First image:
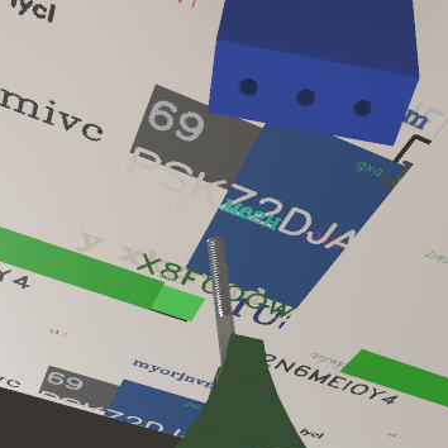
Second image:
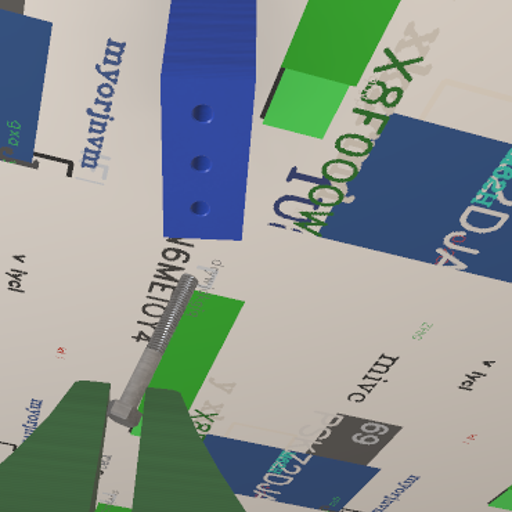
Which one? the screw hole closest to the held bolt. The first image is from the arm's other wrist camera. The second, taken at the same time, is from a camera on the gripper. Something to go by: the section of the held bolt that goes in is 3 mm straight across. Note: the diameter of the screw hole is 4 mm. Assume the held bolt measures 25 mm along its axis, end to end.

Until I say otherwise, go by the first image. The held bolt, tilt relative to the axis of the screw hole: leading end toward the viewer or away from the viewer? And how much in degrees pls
toward, 21°

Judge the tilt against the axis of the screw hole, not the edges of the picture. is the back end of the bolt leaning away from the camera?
yes

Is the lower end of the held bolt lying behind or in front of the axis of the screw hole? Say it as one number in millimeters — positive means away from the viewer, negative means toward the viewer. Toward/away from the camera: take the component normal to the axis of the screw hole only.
-0.1

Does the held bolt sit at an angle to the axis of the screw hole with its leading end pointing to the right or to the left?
left

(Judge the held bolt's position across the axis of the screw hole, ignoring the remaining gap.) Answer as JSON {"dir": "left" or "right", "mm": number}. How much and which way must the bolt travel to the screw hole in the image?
{"dir": "right", "mm": 1.4}
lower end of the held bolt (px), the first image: (215, 240)
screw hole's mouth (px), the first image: (248, 87)
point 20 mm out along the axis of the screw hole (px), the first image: (238, 149)
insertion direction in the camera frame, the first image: [0.09, -0.78, 0.62]
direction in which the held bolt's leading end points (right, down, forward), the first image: [-0.13, -0.96, 0.27]
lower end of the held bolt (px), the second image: (190, 278)
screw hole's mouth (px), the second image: (202, 114)
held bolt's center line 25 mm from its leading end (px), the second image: (121, 418)
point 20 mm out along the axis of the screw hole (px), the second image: (197, 182)
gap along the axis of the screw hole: 44.7 mm
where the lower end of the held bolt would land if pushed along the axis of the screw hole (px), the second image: (203, 108)
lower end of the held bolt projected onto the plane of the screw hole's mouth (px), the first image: (242, 86)

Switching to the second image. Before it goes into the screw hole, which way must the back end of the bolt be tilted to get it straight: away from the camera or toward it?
The back end must be tilted 17° toward the camera.

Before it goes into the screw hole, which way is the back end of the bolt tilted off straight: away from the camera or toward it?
The back end is tilted 17° away from the camera.
